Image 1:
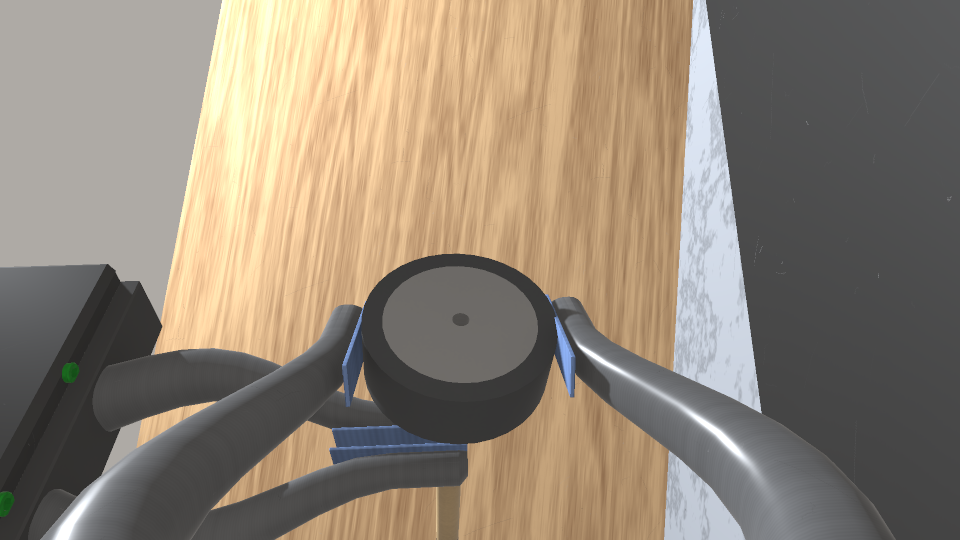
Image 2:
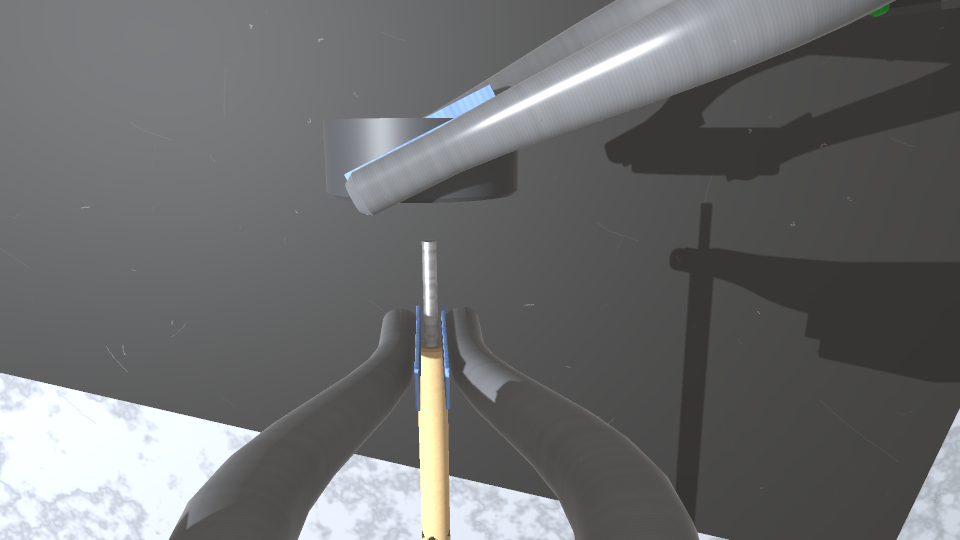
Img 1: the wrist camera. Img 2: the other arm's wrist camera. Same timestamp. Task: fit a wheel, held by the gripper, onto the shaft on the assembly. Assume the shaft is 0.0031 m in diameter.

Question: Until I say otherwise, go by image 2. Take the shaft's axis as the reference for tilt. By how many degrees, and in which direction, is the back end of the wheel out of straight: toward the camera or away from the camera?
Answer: 3°, away from the camera
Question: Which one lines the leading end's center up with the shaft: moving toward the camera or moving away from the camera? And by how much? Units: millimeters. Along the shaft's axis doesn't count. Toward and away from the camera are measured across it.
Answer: Toward, 1.3 mm
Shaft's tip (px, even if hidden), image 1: [449, 395]
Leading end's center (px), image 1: [456, 365]
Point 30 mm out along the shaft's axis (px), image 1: [451, 303]
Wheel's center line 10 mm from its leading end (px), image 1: [459, 335]
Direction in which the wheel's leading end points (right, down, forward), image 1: [-0.09, 0.72, 0.68]
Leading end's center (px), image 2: [423, 193]
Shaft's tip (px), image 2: [429, 240]
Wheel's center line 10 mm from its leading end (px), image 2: [422, 144]
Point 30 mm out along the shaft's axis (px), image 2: [425, 91]
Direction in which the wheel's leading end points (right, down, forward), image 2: [0.01, 0.98, 0.21]
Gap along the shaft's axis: 9.7 mm
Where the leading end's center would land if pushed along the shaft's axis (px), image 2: [424, 239]
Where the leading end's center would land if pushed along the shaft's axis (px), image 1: [455, 392]
